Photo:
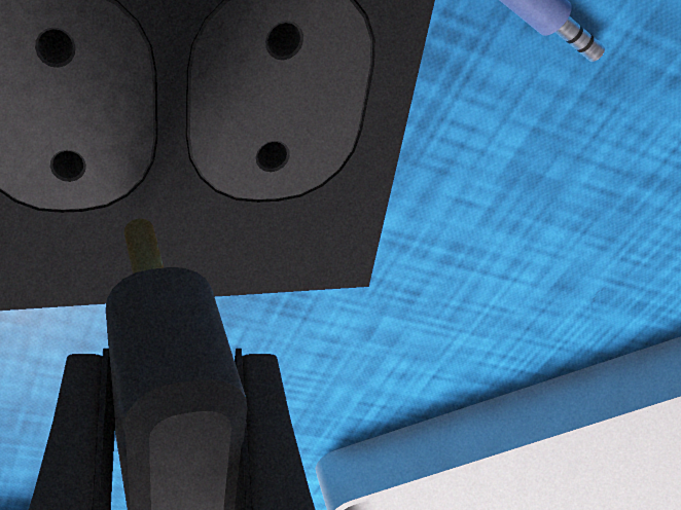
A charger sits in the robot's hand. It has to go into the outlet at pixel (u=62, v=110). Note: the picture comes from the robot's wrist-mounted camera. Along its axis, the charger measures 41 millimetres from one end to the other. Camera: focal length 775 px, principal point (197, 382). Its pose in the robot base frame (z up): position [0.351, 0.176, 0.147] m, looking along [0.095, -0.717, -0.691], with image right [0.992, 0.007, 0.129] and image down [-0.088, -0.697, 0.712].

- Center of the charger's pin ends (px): (140, 279)
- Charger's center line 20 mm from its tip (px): (161, 373)
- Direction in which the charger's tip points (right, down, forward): [-0.19, -0.73, 0.66]
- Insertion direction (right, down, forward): [-0.13, -0.71, 0.69]
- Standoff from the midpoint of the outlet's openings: 19.4 mm
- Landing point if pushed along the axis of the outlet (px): (131, 209)

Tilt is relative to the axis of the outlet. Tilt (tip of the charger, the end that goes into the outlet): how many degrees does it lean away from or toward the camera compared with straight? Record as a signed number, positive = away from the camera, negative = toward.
-2°

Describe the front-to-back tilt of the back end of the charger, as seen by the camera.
Leaning away from the camera

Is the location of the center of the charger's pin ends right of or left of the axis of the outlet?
Right

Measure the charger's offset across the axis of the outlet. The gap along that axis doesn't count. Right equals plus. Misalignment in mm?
9.8 mm

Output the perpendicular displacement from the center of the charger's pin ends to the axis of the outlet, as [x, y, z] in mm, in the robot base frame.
[-9.6, 18.4, 0.0]

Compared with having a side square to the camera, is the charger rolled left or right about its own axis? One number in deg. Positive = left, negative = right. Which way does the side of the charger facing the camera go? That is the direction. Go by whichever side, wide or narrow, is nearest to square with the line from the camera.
-8

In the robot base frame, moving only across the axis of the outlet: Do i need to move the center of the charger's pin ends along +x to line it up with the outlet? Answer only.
No

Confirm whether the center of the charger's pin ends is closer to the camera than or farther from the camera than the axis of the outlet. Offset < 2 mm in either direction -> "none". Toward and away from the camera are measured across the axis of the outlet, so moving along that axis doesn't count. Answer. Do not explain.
Farther

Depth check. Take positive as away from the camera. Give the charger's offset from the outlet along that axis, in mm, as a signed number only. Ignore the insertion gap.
+18.3

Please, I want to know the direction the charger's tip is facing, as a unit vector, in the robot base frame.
[-0.06, 0.04, -1.00]

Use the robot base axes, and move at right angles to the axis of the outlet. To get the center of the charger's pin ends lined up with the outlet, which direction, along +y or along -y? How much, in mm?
18.4 mm +y
